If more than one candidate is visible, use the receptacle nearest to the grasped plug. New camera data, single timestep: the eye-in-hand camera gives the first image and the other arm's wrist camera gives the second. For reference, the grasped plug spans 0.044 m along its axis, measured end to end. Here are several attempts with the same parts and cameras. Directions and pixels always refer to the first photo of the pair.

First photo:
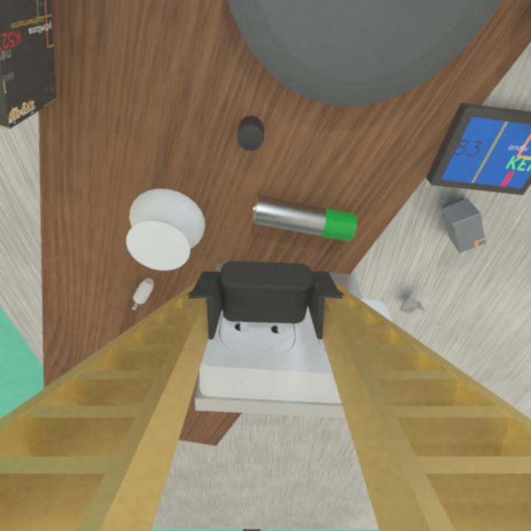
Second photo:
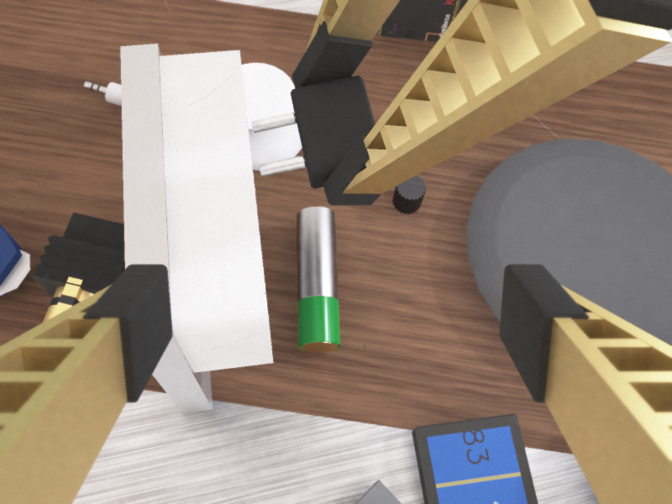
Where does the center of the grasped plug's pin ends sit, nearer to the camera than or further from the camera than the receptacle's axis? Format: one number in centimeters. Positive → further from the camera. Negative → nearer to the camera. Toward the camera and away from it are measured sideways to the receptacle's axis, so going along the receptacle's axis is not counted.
-0.2
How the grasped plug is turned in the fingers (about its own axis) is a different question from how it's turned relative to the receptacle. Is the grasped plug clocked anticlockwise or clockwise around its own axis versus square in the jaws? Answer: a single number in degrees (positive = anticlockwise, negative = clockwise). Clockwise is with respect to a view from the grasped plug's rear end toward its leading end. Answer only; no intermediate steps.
-0.3
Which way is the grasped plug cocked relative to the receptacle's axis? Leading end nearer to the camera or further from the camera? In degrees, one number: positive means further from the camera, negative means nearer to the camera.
7.1
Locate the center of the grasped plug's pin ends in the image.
[262, 329]
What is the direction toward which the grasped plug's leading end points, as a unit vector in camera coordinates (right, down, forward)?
[-0.05, 0.67, 0.74]
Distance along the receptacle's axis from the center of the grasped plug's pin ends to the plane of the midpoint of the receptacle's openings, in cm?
0.2 cm

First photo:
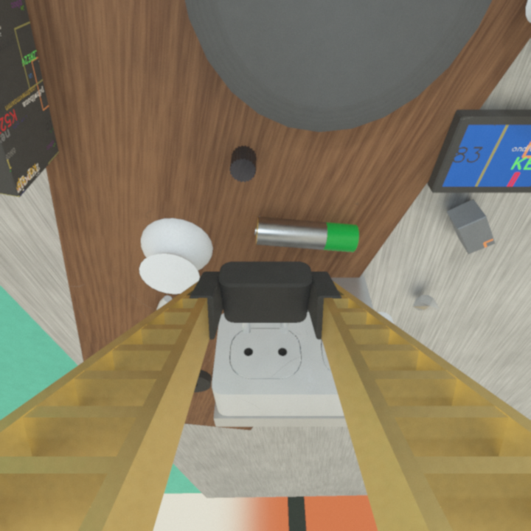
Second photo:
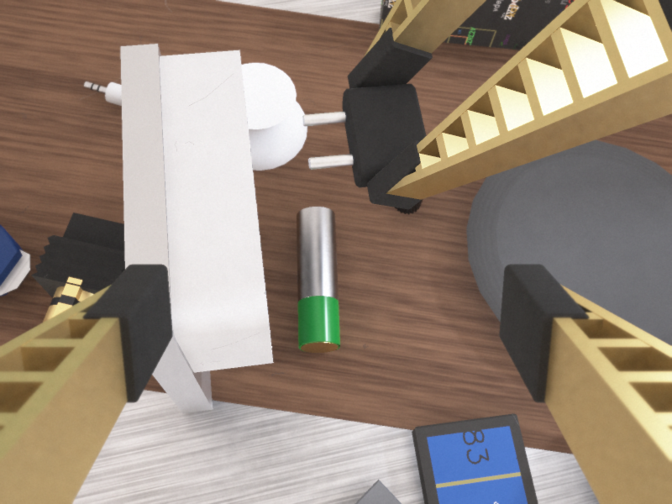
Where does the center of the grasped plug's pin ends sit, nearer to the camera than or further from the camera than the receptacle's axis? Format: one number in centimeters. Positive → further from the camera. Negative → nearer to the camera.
0.0
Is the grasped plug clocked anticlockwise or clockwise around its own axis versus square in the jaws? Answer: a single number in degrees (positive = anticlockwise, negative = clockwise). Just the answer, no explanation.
0.0
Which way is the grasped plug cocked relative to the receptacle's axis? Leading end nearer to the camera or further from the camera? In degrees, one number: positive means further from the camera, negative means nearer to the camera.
0.0
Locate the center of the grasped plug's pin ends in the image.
[265, 330]
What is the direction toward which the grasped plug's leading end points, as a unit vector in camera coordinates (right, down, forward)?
[0.00, 0.70, 0.71]
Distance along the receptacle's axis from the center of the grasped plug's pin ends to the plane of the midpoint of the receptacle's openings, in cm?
2.1 cm
